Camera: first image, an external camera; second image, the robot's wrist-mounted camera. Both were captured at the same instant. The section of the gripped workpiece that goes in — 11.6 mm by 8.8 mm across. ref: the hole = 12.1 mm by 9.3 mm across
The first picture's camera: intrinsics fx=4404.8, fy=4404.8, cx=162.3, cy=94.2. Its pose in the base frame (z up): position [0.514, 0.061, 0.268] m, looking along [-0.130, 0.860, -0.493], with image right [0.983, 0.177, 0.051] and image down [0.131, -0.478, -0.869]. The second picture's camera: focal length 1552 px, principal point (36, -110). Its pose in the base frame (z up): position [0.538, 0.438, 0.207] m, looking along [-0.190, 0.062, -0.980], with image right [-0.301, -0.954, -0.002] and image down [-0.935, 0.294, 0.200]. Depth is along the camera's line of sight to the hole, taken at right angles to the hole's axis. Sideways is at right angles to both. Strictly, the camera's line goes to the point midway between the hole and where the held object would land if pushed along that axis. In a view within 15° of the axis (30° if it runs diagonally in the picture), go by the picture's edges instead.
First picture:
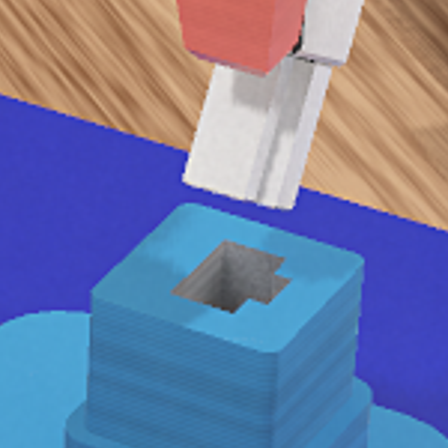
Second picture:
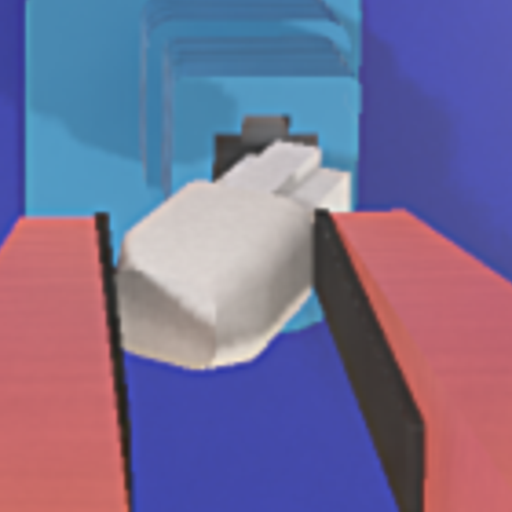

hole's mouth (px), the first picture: (228, 275)
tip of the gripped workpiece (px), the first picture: (232, 195)
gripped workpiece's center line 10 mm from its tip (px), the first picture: (260, 97)
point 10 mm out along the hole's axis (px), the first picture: (234, 190)
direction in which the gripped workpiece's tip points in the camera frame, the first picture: [-0.27, 0.96, 0.03]
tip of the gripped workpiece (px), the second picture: (298, 191)
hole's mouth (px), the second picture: (265, 161)
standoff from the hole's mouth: 10.8 mm
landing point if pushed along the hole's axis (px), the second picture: (283, 155)
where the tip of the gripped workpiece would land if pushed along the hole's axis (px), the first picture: (226, 288)
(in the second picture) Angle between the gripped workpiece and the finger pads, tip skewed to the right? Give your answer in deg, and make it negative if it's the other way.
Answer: 30
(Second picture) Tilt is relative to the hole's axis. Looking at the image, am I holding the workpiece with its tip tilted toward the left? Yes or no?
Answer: No
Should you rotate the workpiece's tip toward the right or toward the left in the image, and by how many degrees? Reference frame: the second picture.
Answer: Toward the left, 28°
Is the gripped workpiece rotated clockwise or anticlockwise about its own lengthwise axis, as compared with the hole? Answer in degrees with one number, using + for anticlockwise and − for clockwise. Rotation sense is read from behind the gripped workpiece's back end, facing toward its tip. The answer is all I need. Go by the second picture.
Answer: 1
